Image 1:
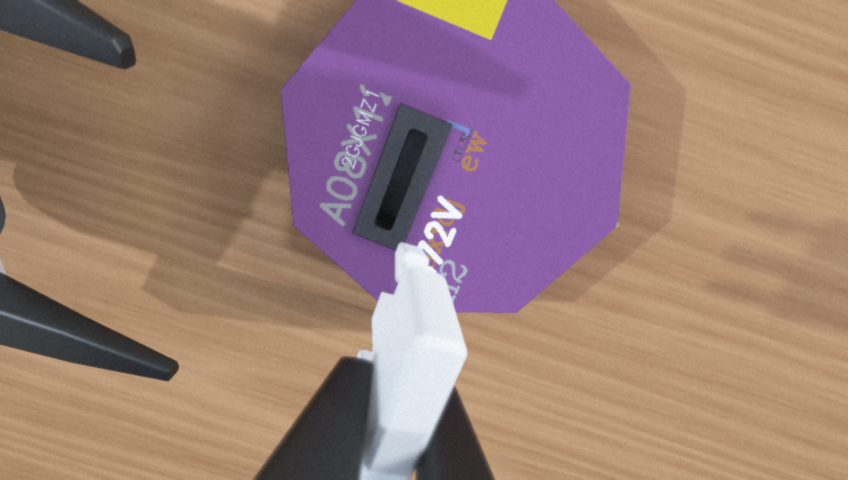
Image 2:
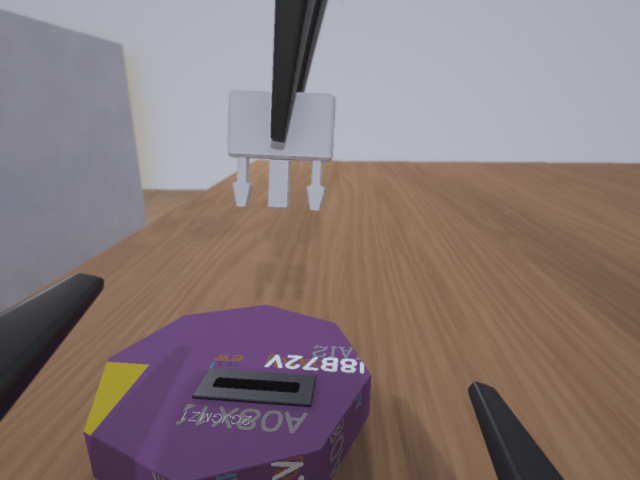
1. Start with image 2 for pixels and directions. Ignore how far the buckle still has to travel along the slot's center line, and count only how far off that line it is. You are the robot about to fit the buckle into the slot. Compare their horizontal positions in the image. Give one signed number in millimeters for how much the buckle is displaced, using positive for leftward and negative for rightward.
-11 mm

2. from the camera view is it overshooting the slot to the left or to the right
to the right

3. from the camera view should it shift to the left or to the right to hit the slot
to the left

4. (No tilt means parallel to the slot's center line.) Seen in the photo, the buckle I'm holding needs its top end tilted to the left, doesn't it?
Yes

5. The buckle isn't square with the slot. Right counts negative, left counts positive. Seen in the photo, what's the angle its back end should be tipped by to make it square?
4.3°

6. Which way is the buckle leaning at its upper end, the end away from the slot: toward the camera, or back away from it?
Back away from it

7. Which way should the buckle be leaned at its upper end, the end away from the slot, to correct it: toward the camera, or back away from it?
Toward the camera

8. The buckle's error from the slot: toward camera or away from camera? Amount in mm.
Away from camera, 6 mm.
